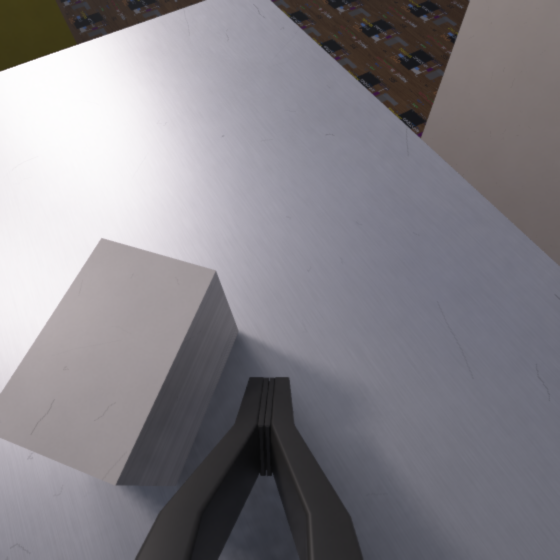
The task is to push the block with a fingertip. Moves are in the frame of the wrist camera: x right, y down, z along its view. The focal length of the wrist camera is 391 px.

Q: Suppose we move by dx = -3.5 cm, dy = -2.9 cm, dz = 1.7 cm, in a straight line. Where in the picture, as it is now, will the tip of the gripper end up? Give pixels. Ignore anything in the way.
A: (188, 318)

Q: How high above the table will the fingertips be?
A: 2.6 cm

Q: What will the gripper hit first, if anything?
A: The block

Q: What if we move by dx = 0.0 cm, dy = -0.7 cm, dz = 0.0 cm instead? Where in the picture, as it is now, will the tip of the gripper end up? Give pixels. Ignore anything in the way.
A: (270, 380)

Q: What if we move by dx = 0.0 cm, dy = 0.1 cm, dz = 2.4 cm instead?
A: (271, 385)

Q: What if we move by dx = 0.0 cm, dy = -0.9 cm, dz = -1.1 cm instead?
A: (269, 384)

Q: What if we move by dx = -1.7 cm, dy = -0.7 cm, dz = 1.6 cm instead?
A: (230, 370)

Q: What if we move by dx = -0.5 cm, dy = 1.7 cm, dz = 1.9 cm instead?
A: (258, 427)
